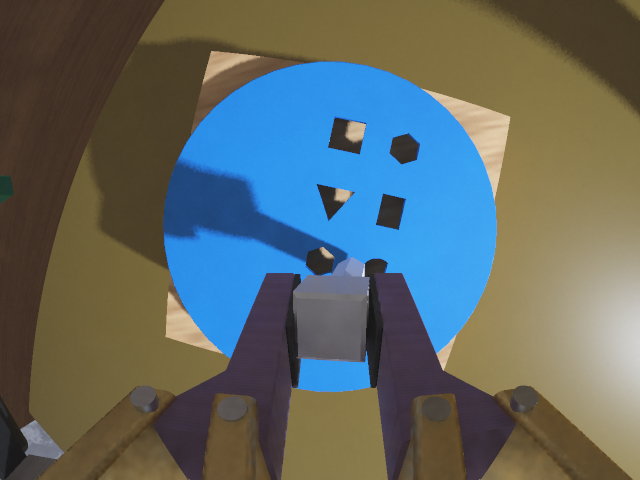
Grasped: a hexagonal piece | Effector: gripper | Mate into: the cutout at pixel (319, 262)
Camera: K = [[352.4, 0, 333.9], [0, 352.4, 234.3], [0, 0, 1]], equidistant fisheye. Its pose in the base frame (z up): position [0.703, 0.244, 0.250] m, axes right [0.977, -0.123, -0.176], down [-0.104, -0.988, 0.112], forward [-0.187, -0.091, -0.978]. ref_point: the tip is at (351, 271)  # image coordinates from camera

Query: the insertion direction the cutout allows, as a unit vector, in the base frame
[-0.16, 0.06, -0.99]

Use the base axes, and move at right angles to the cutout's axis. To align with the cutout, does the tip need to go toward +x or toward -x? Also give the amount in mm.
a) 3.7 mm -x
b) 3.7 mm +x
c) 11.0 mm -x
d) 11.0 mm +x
c

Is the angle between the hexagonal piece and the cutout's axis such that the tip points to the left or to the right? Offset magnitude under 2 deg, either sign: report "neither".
right

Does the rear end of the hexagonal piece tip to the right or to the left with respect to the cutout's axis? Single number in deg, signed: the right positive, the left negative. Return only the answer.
-7

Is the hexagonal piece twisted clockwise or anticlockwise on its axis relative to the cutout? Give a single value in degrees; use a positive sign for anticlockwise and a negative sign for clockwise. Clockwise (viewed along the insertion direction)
12

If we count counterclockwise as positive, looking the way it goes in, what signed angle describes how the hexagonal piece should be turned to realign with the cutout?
-12°

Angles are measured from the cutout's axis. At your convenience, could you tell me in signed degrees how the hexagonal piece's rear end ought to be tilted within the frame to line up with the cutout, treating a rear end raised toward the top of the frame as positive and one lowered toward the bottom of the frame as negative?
-2°

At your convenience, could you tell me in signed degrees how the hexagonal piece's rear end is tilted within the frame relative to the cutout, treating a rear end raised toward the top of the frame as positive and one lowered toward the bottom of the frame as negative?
+2°

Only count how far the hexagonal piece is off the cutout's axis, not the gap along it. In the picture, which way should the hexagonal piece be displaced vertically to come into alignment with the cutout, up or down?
Up

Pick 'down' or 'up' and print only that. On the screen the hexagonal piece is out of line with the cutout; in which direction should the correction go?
up

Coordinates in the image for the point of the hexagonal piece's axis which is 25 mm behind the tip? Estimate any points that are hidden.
(344, 290)

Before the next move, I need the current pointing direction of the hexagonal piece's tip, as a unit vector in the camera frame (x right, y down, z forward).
[0.13, -0.12, 0.98]

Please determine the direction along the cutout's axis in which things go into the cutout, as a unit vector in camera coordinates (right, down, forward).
[0.01, -0.15, 0.99]

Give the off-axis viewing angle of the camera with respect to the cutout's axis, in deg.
13 deg

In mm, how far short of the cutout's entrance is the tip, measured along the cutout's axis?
Unclear from nearly end-on: about 0 to 13 mm. A side view would settle it.

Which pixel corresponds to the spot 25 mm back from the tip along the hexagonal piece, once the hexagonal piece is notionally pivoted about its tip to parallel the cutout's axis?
(354, 293)

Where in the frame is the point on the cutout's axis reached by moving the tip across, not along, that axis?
(319, 265)

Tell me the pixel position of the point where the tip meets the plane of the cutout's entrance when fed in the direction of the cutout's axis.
(350, 267)
